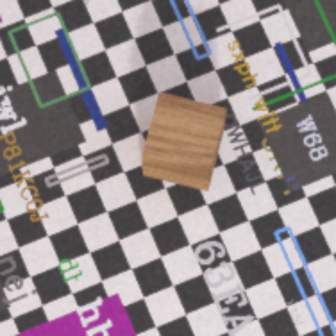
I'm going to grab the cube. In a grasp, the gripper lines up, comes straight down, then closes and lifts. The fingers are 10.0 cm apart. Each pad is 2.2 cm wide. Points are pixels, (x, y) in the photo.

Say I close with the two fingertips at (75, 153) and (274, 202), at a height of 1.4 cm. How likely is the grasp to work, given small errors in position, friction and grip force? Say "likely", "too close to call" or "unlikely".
likely
